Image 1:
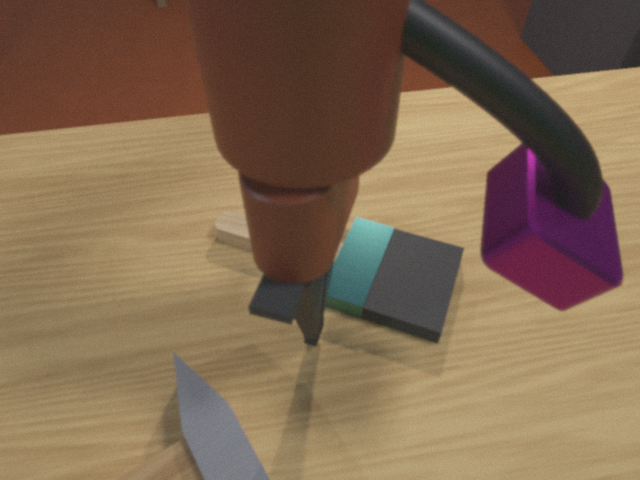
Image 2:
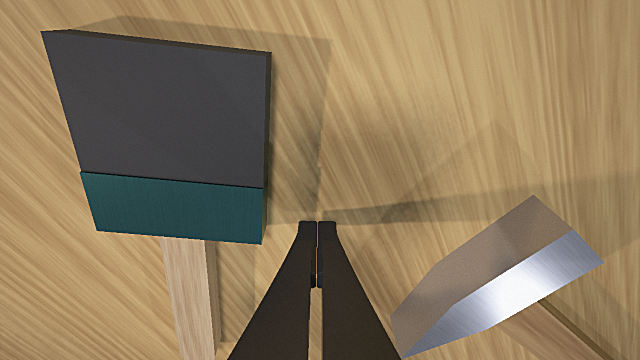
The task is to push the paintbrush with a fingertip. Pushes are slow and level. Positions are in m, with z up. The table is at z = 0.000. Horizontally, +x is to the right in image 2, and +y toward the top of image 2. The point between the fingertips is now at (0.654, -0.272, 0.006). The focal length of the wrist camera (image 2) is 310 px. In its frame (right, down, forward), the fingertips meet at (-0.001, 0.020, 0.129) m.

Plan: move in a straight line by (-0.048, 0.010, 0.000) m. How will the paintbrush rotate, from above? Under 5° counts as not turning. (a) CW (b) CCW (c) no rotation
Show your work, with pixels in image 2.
The push goes from (317, 227) to (198, 207).
In image 2, it goes mostly left.
The center of mass is at (184, 205).
The push's line passes through the center of mass.
Pushing left, through the center of mass, slides it with almost no turn.
Answer: c
